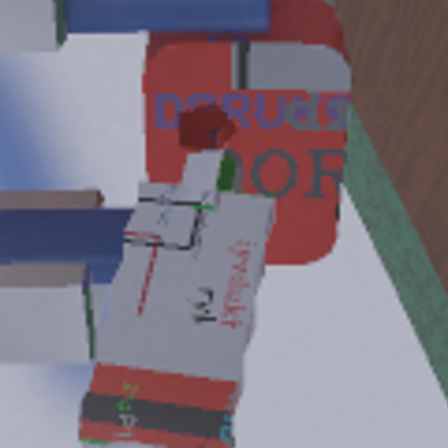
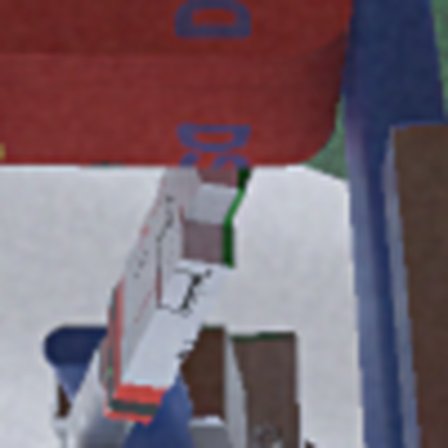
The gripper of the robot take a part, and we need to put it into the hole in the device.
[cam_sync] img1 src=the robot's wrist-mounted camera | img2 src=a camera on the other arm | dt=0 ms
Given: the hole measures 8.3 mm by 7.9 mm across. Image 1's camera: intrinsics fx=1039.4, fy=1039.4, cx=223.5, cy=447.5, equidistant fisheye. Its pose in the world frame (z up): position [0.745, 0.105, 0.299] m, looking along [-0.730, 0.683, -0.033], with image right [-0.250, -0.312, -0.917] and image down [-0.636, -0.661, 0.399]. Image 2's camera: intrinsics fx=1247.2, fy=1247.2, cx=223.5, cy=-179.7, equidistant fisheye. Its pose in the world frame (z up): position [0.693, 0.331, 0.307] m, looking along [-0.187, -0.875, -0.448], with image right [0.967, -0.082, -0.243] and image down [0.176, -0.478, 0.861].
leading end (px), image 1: [214, 167]
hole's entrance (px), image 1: [206, 129]
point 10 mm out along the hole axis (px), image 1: [205, 170]
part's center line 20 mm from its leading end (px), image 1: [184, 302]
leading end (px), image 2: [223, 162]
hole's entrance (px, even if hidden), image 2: [180, 85]
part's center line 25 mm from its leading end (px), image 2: [156, 302]
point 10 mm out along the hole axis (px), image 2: [183, 145]
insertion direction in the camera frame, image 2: [0.00, -0.73, -0.69]
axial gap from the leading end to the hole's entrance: 14.9 mm
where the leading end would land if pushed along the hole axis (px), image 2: [222, 74]
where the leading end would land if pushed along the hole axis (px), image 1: [214, 106]

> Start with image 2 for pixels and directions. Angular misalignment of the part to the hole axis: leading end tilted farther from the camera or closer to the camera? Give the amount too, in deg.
9 deg farther

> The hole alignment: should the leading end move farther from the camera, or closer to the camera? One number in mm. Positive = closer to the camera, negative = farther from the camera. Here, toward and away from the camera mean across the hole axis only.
1.0

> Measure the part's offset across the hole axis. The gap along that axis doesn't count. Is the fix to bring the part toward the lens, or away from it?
Toward the lens, 1.0 mm.

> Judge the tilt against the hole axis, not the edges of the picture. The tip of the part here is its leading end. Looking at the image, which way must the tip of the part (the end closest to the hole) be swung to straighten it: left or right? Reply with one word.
left

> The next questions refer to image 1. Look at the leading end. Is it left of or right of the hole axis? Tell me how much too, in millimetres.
1.1 mm right
